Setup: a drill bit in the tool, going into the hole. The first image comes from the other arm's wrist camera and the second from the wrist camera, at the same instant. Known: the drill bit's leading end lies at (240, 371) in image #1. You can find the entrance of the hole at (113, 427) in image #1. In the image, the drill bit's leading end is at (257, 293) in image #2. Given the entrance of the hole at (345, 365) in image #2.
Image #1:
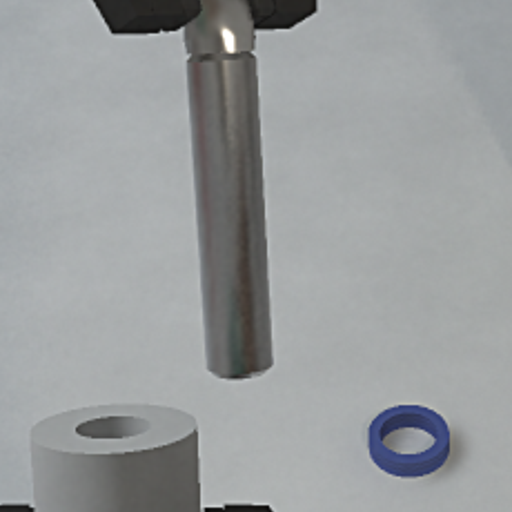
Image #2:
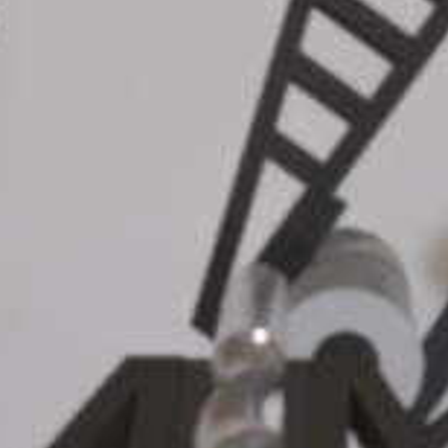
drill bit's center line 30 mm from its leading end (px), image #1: (219, 41)
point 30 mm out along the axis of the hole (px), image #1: (95, 107)
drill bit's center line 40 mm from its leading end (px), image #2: (244, 406)
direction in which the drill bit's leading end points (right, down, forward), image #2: [-0.04, -0.09, 1.00]
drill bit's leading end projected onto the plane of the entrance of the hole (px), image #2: (260, 282)
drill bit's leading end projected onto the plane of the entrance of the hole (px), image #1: (242, 428)

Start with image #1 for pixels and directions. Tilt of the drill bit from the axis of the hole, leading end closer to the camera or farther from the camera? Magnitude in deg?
farther, 1°

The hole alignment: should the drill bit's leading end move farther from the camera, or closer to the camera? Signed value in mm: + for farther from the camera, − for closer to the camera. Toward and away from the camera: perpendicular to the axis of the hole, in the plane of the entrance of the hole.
2.3

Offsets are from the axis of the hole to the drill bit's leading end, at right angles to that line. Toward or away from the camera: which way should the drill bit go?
Away from the camera

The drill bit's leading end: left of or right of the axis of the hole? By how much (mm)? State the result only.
right, 12.0 mm

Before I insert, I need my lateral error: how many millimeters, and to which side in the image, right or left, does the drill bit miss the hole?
12.0 mm, right

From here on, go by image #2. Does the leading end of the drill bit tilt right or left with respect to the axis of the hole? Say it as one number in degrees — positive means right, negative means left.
-2

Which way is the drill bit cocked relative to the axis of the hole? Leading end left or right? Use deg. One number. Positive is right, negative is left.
-2
